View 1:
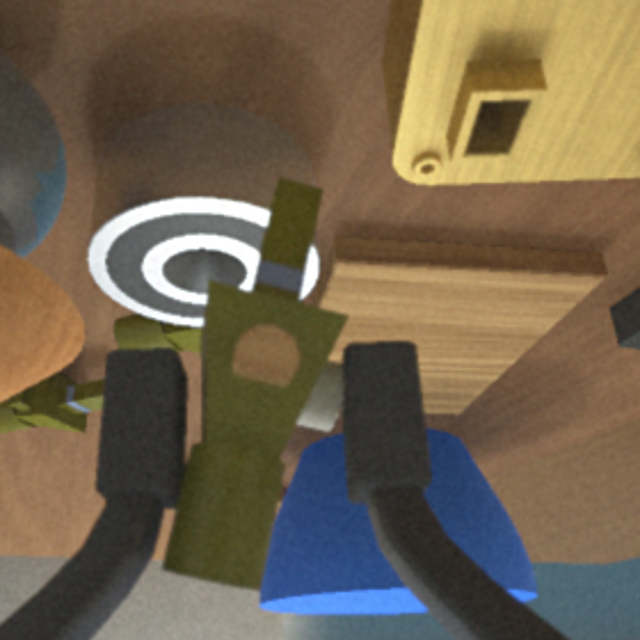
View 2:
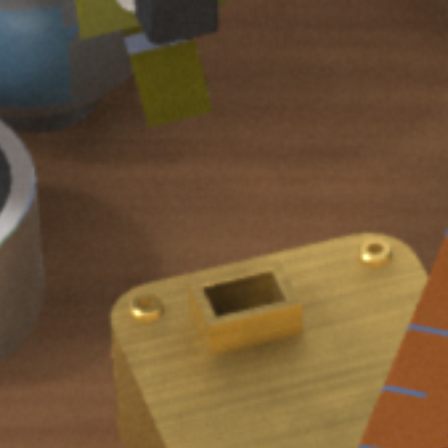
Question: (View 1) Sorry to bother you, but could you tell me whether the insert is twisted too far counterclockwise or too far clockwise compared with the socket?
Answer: Clockwise

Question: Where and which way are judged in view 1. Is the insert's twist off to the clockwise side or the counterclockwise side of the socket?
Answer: clockwise

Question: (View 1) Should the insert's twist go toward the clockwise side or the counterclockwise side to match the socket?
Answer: counterclockwise

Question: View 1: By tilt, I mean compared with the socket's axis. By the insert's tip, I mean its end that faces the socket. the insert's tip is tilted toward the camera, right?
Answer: yes

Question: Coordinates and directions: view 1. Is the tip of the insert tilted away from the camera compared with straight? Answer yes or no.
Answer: no

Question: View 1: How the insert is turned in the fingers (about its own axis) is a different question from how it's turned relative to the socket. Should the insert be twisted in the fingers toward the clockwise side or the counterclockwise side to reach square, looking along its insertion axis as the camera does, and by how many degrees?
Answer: the counterclockwise side, 10 degrees

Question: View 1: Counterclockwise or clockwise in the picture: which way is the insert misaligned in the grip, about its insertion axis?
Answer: clockwise

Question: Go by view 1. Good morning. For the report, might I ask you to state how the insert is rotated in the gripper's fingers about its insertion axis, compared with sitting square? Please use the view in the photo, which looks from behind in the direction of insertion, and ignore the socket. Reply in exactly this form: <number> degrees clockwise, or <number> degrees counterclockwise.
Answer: 10 degrees clockwise

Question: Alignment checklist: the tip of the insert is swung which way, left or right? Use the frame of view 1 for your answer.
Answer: right

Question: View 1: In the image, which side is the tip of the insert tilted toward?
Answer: Right

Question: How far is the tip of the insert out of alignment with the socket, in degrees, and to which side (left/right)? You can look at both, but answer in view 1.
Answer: 14 degrees, right

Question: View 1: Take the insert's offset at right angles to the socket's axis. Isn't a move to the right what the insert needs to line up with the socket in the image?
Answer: Yes
